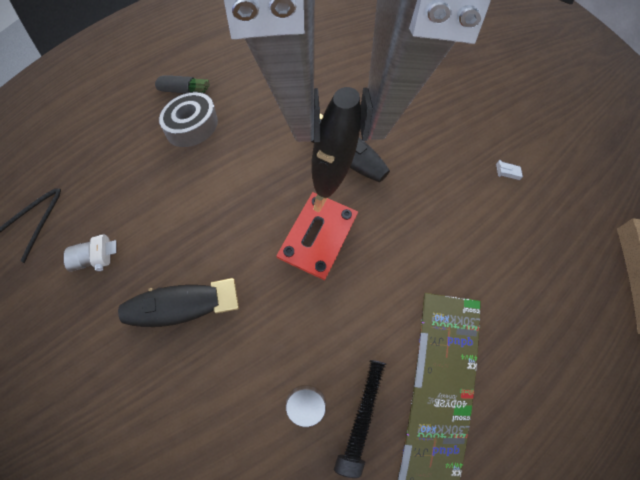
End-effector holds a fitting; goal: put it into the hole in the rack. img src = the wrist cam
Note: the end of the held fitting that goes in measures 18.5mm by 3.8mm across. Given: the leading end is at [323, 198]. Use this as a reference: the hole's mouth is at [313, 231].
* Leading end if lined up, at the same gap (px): [313, 211]
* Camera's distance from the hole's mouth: 20.0 cm
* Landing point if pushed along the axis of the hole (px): [321, 220]

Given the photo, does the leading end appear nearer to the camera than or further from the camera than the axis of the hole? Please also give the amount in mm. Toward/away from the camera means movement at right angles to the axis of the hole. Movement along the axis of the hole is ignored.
8 mm further

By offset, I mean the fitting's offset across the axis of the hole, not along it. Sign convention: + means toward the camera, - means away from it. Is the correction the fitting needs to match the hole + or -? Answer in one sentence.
The correction is +.

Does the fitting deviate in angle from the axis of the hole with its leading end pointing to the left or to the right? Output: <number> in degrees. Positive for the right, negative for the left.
-4

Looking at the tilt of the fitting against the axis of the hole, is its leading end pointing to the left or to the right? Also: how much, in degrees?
4° left
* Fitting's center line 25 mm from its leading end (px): [329, 173]

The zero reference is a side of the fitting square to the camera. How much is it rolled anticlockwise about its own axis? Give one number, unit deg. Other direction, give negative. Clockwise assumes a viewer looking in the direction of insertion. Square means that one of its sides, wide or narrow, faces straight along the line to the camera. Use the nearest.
-14
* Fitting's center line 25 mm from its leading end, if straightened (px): [325, 172]
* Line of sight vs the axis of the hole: 25°

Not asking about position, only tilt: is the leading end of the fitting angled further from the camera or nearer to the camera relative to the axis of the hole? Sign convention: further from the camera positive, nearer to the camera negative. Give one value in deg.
2

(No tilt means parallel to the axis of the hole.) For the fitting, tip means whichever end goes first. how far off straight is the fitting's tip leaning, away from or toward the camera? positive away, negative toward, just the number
+2°

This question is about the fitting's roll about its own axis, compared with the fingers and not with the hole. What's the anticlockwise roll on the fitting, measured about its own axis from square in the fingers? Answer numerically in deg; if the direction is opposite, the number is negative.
-29
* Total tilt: 4°
